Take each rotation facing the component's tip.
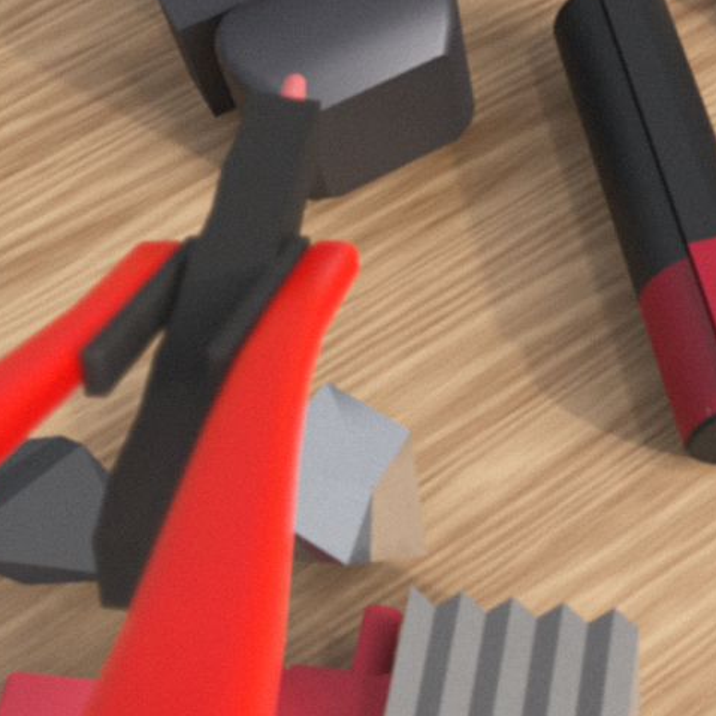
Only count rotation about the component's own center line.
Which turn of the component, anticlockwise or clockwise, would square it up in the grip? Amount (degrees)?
10° clockwise
